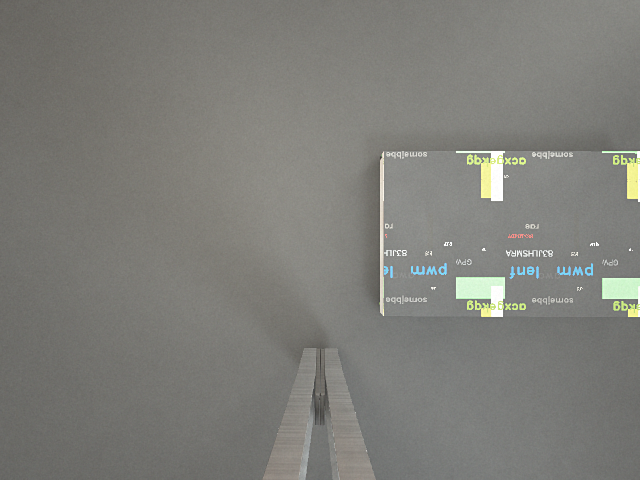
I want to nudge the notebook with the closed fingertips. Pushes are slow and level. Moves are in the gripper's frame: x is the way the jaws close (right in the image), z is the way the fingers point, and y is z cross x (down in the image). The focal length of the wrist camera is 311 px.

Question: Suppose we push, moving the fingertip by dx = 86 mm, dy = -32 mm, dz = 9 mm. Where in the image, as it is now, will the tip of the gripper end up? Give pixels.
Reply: [488, 298]

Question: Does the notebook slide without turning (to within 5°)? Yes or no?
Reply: Yes
